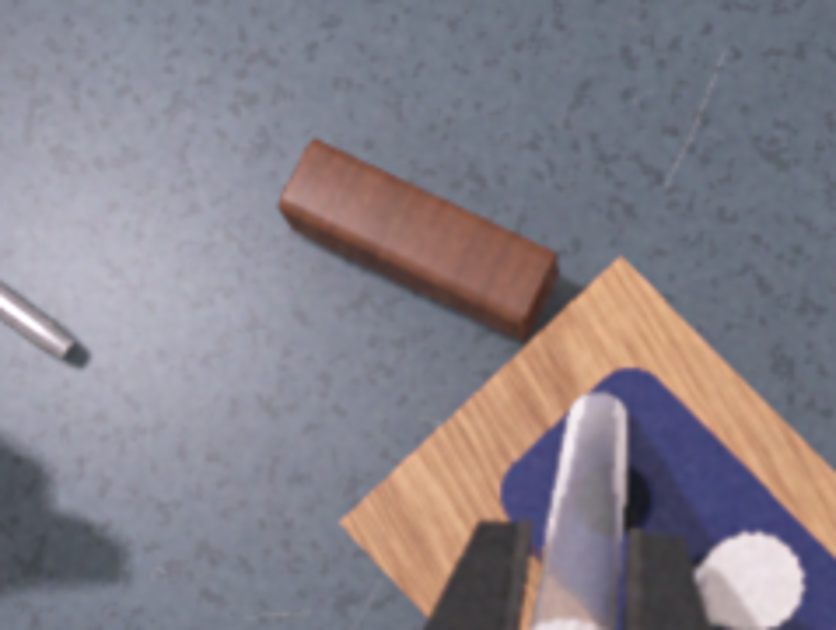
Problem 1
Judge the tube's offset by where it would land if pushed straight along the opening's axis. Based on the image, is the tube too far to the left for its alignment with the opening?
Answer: Yes

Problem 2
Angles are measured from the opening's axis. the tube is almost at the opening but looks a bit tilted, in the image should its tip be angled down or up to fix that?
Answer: its tip should be angled down.

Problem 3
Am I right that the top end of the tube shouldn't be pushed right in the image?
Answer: No

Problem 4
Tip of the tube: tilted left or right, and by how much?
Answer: Right by 3°

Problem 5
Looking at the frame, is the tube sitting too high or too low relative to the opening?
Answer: Too high

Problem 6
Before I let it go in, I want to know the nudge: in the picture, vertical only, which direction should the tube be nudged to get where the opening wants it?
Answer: Down
